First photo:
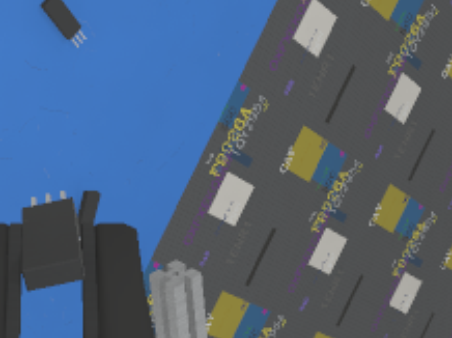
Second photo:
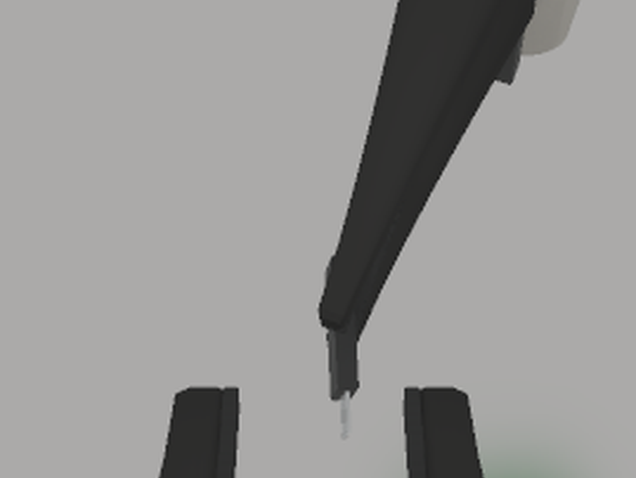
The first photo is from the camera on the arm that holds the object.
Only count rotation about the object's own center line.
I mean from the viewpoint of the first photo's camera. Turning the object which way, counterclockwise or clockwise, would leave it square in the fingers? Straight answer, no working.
clockwise
